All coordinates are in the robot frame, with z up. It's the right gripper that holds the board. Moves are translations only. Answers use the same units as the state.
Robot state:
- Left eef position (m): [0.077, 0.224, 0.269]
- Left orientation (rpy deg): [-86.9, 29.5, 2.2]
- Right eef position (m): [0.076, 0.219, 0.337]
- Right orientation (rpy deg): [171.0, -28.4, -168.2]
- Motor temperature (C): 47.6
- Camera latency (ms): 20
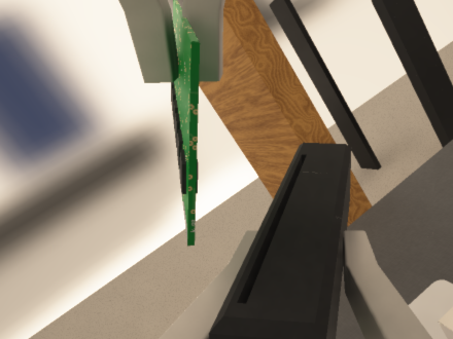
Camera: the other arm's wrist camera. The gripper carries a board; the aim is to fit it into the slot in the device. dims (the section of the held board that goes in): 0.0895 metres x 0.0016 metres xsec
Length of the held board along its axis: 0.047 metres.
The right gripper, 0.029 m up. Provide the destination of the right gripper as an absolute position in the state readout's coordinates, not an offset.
[0.076, 0.219, 0.366]
